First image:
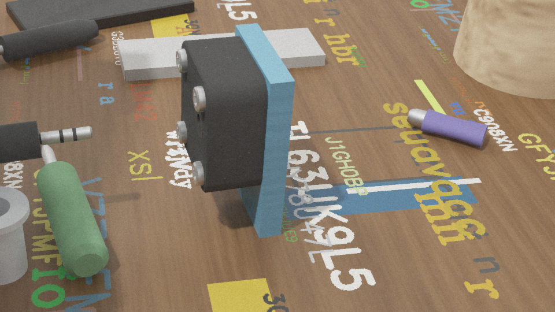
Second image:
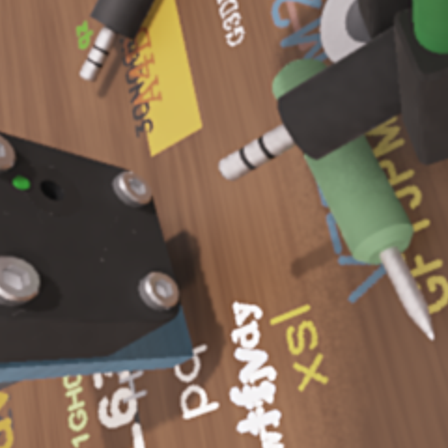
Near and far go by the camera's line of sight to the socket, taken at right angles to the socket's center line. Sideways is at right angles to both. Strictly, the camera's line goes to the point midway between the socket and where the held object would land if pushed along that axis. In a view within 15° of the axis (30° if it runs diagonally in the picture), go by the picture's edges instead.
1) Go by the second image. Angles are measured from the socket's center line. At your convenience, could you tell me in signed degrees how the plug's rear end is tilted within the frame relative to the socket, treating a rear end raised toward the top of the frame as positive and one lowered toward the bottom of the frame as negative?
-2.5°
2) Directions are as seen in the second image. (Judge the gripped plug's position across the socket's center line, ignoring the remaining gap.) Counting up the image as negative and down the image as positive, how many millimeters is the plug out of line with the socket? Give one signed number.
+11.9 mm
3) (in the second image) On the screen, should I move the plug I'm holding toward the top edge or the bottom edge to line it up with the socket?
top
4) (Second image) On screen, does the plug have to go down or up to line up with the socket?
Up
